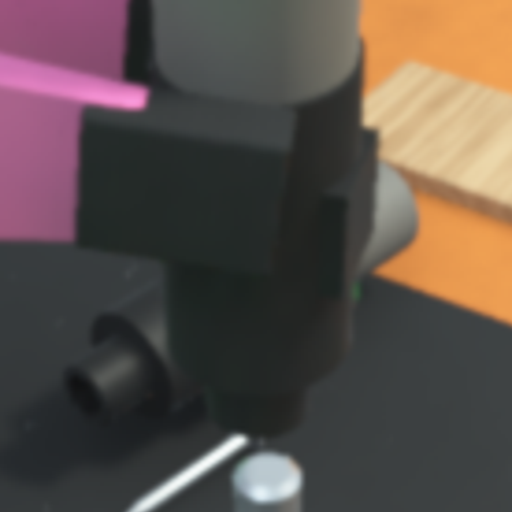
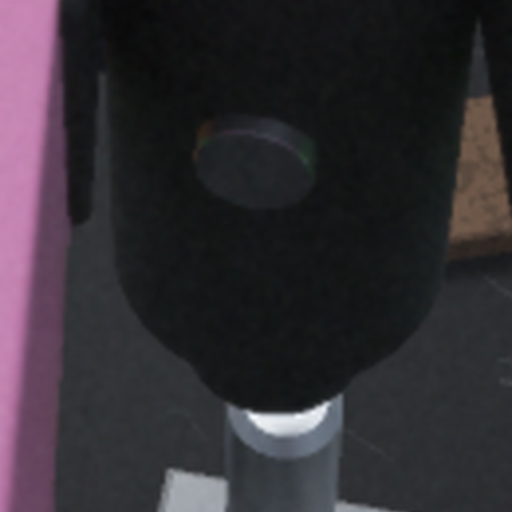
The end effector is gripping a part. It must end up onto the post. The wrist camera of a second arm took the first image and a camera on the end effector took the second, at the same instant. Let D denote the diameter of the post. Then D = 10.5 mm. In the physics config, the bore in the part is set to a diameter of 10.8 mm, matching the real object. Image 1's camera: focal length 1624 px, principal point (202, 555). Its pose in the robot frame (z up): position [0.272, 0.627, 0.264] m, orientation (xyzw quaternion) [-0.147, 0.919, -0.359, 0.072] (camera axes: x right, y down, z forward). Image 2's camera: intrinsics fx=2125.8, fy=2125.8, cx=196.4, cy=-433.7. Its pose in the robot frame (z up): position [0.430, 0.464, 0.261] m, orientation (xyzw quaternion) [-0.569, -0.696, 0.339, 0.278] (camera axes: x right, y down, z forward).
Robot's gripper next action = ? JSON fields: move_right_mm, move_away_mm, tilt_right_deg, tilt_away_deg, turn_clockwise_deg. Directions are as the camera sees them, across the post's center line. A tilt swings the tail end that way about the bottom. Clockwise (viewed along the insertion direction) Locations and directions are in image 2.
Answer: {"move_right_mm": 1.2, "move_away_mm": 1.6, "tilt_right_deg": 0, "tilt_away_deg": 0, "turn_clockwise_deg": 0}
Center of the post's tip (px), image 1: (267, 471)
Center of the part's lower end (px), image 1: (258, 405)
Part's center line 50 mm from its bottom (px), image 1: (257, 118)
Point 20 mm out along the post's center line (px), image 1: (267, 374)
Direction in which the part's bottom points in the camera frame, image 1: [0.03, 0.68, 0.73]
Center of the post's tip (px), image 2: (285, 395)
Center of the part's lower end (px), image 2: (274, 333)
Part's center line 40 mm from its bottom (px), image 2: (288, 27)
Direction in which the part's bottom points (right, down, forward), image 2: [0.00, 0.79, 0.62]
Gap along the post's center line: 12 mm
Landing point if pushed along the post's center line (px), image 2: (271, 411)
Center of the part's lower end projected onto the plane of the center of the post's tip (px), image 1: (258, 464)
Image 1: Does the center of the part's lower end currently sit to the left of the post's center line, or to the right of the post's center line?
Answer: Left
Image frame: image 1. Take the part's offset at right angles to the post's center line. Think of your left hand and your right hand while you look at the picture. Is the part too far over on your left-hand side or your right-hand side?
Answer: It's too far over on the left-hand side.
